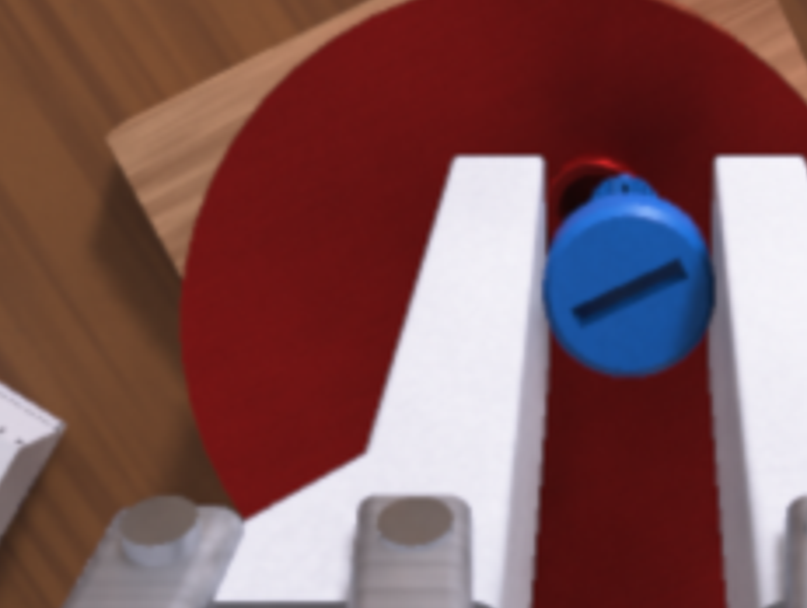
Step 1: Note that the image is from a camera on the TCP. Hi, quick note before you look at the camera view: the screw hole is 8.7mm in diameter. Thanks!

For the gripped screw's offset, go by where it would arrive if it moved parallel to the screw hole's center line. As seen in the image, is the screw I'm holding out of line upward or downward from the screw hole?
upward
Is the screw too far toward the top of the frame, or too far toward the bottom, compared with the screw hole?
Too far toward the top
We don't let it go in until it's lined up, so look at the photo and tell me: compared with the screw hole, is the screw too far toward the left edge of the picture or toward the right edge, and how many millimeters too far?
Toward the right edge, 3.7 mm
